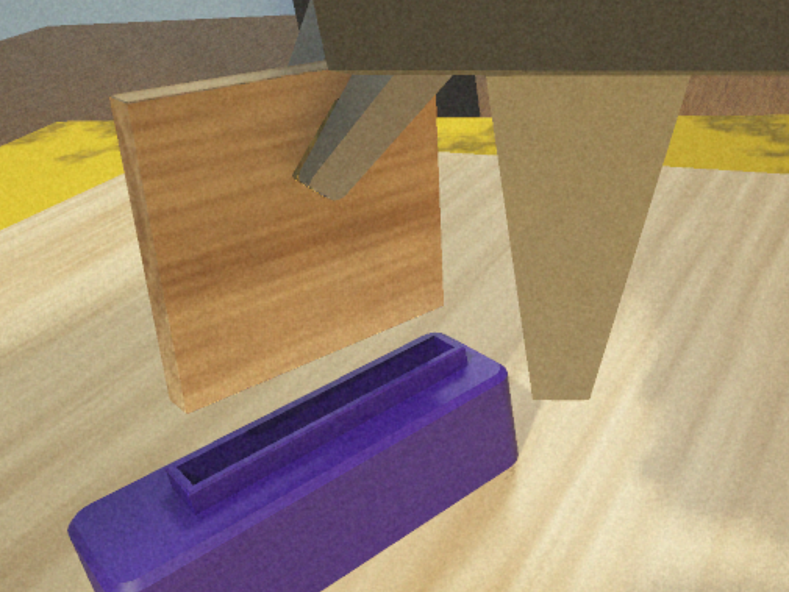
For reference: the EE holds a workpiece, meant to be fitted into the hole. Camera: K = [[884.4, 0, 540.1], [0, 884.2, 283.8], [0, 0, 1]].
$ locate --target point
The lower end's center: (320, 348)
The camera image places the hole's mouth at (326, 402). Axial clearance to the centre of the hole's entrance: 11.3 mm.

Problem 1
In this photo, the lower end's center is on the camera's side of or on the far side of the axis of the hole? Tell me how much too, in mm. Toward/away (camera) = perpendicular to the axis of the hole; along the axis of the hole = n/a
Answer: 0 mm
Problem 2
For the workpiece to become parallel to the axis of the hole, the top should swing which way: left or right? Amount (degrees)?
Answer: Left, 7°
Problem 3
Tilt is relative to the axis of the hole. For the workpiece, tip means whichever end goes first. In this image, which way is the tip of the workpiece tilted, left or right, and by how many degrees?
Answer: Left, 7 degrees
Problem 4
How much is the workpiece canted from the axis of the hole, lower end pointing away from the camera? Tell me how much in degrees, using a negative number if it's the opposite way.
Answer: 0
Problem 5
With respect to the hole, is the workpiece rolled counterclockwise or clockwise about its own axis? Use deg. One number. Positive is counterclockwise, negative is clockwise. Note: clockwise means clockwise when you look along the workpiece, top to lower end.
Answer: +4
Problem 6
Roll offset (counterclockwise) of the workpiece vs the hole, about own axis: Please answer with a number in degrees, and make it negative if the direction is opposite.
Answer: +4
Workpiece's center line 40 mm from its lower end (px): (296, 131)
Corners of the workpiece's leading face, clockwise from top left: (169, 401), (425, 297), (443, 306), (186, 415)
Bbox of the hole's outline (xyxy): [176, 335, 454, 485]
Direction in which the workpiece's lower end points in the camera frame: [-0.01, 0.90, 0.43]
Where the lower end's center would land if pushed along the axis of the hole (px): (333, 400)
